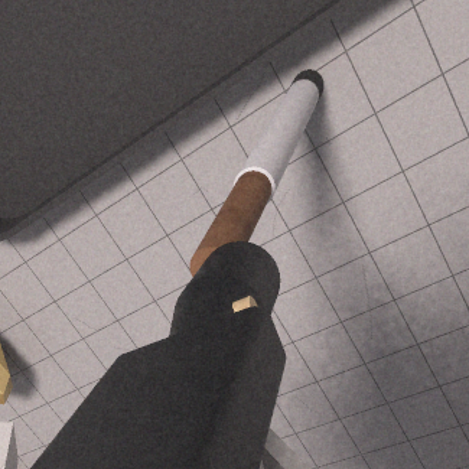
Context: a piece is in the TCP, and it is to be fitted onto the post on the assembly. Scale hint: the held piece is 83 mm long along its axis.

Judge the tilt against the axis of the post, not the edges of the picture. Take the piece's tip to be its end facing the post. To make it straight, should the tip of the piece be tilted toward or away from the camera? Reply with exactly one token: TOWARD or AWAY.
TOWARD
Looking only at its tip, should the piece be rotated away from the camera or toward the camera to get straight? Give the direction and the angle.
Toward the camera, 11°
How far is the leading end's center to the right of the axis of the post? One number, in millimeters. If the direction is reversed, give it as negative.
5.5
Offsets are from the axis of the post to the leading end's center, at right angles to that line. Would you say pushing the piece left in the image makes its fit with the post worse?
No
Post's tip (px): [211, 268]
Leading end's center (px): [239, 281]
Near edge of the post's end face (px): [220, 249]
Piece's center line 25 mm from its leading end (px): [213, 330]
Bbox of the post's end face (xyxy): [189, 247, 233, 288]
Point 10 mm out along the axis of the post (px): [197, 294]
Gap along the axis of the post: 3.0 mm
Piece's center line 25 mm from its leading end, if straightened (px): [204, 359]
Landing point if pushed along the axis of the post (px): [243, 273]
